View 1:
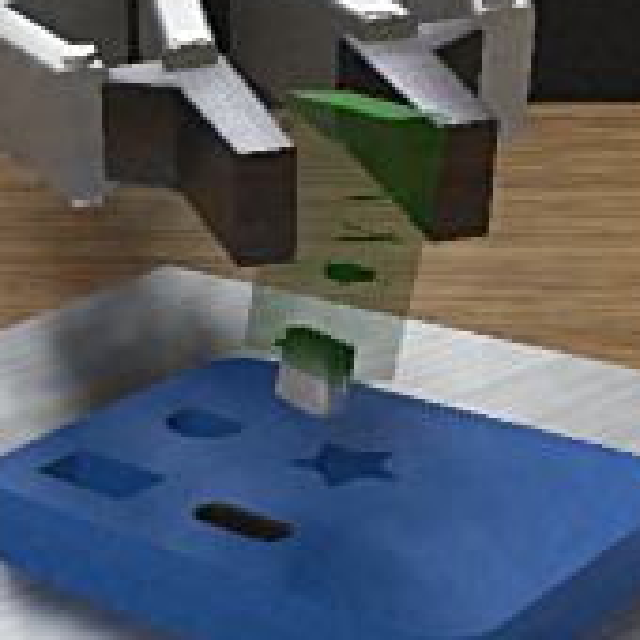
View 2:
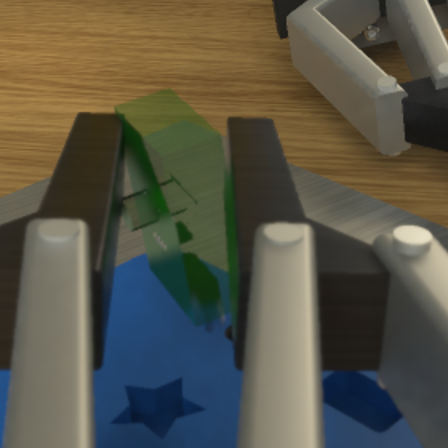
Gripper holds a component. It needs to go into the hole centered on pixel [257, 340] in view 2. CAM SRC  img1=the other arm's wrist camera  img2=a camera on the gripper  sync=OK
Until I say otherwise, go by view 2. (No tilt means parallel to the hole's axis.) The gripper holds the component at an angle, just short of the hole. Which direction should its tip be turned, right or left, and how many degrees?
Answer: Left, 7 degrees
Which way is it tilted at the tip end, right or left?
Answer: right
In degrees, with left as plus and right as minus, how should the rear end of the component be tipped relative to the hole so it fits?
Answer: -7°
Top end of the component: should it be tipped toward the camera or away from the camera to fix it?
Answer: away
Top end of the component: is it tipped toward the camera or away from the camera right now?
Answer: toward
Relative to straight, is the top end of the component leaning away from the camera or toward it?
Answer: It leans 4 degrees toward the camera.
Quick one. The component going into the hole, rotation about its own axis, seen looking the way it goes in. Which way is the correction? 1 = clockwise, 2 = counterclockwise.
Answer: 2
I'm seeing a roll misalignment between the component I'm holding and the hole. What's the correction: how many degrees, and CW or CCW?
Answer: 19° CCW
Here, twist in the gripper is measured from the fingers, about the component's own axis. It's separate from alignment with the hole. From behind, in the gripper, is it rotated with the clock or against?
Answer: against
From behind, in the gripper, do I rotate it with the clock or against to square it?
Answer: with
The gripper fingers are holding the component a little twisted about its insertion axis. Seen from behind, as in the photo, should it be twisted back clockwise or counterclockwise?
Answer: Clockwise
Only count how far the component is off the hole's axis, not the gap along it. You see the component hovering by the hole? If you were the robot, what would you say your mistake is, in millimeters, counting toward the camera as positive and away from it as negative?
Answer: +8 mm
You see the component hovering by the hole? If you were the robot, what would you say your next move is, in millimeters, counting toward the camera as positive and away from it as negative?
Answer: -8 mm
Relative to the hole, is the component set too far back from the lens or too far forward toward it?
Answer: Too far forward toward the lens, 8 mm.
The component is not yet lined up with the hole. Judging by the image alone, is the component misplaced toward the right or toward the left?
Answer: Toward the left
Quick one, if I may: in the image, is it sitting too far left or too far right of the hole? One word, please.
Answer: left
